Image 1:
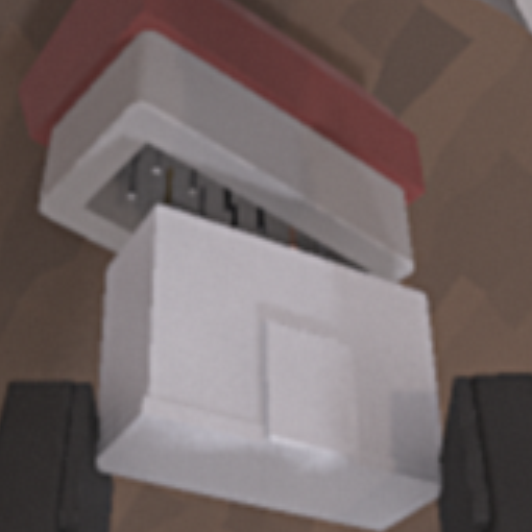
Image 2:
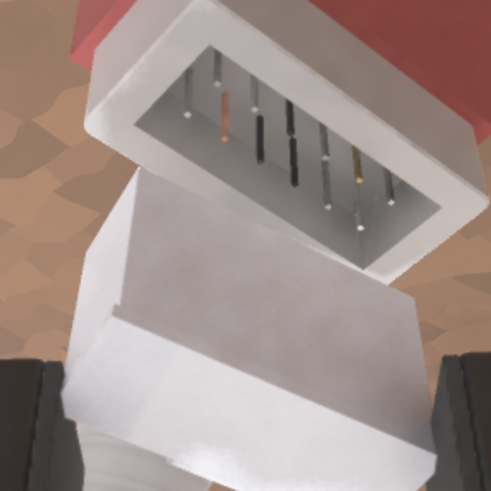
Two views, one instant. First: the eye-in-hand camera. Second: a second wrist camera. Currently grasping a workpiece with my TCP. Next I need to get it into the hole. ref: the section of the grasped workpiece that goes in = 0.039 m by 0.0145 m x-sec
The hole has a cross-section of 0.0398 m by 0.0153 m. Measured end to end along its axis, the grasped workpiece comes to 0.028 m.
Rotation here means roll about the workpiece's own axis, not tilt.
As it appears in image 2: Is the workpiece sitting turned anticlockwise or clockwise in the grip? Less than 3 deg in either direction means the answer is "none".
Clockwise
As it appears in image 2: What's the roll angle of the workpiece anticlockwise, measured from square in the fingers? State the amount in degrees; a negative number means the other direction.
-31
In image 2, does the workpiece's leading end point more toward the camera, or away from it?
Away
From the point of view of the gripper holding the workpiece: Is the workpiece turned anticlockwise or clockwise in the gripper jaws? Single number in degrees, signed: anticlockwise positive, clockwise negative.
-31
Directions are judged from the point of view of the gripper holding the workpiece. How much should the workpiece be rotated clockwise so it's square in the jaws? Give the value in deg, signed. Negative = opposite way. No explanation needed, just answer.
-31
